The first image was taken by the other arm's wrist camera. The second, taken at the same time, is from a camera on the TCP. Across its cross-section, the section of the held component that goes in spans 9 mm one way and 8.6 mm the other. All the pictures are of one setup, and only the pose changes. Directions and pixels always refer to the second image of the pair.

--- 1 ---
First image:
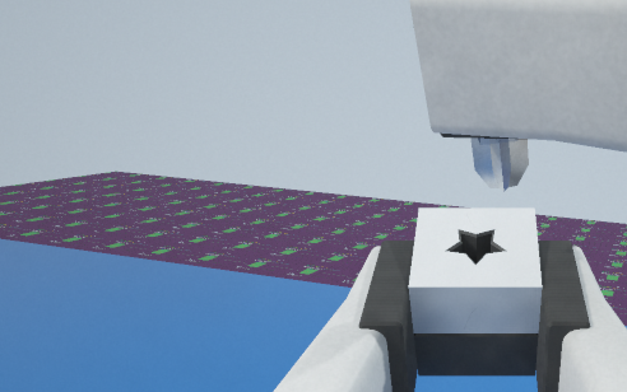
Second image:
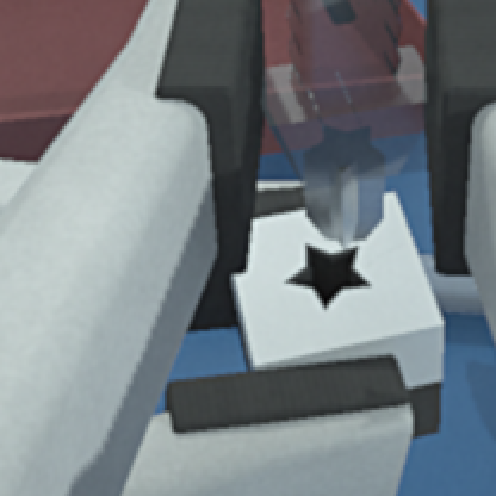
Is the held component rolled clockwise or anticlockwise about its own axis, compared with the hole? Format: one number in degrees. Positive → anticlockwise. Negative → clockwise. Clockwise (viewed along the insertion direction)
1
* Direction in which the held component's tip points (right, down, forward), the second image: [0.00, 0.83, 0.55]

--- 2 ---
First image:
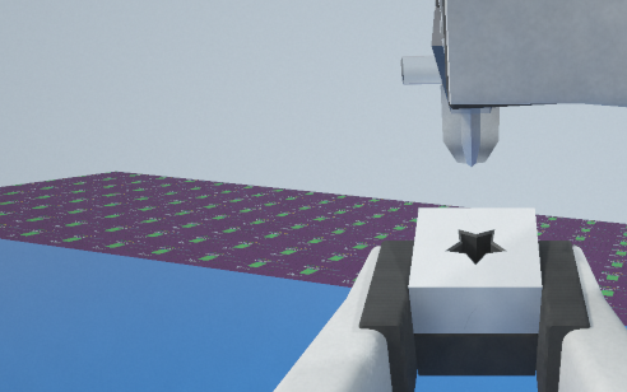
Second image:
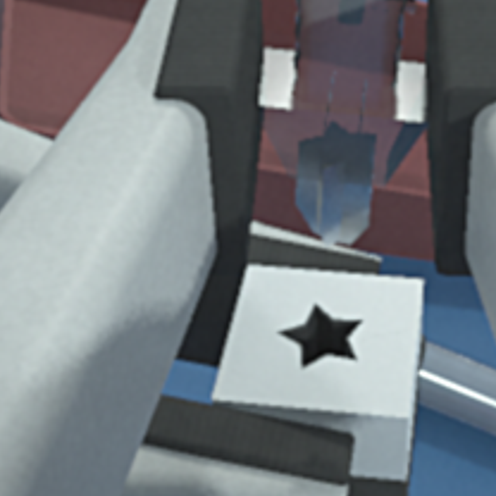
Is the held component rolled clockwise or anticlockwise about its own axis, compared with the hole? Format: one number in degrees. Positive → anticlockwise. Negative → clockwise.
2
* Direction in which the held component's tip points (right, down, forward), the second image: [-0.06, 0.83, 0.56]

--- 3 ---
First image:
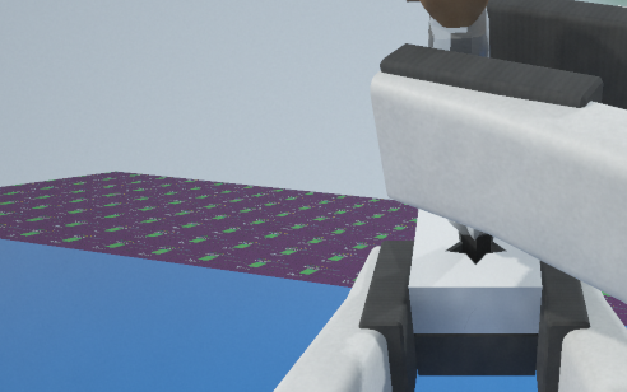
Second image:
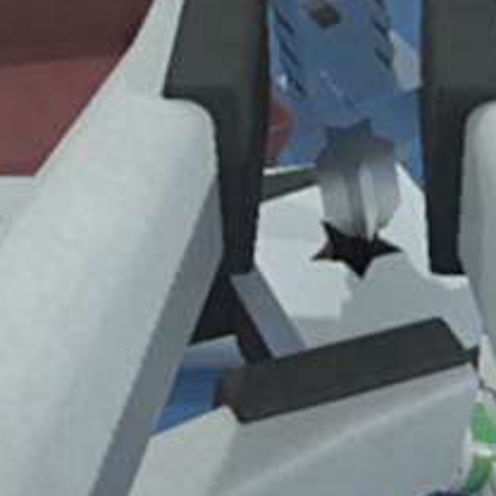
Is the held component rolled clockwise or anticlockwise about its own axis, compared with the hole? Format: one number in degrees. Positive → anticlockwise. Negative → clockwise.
1
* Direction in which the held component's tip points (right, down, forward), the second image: [0.12, 0.80, 0.59]

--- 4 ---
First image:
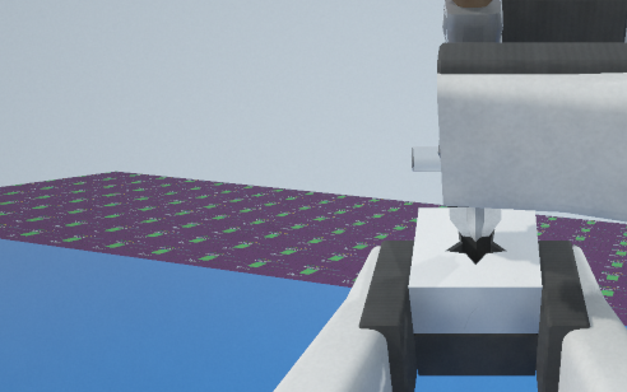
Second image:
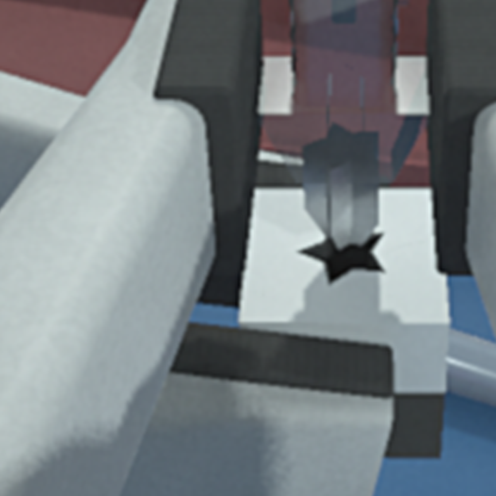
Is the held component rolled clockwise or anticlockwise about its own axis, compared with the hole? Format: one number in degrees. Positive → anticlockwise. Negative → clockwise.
0
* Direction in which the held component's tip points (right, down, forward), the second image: [0.00, 0.83, 0.55]
